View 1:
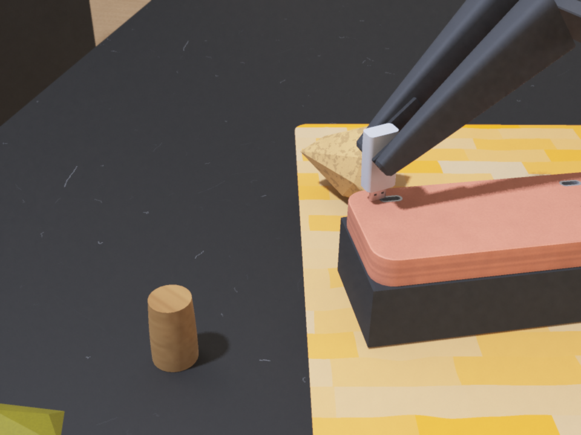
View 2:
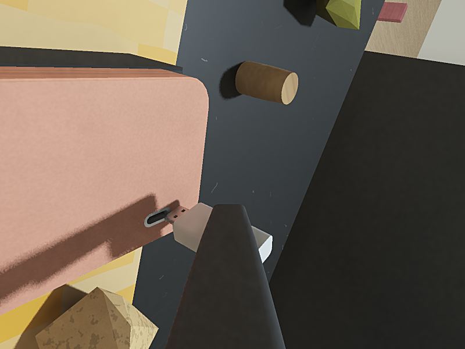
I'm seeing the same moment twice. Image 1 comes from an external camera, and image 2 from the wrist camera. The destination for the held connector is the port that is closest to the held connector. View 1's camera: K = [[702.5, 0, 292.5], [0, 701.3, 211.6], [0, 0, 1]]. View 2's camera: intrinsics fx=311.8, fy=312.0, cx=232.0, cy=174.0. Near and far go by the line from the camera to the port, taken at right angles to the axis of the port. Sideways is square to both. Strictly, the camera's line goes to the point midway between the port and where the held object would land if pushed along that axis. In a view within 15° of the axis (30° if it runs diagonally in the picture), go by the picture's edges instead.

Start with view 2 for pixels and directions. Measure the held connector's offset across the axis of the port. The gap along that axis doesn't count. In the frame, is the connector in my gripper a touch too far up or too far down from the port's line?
up

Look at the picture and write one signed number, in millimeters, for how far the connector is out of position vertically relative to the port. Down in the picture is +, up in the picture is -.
-4 mm

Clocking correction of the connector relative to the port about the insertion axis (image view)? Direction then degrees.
CW 12.6 deg

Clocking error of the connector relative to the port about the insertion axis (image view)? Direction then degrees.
CCW 12.6 deg

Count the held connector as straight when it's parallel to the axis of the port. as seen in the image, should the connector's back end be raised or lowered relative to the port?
it should be lowered.

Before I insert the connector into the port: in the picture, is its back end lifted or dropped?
Lifted

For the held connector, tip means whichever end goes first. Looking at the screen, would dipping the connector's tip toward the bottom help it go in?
No

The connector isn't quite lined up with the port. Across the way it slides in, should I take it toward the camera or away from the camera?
toward

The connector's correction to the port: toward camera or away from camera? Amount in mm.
Toward camera, 5 mm.

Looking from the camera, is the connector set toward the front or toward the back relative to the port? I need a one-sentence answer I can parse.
It is set toward the back.
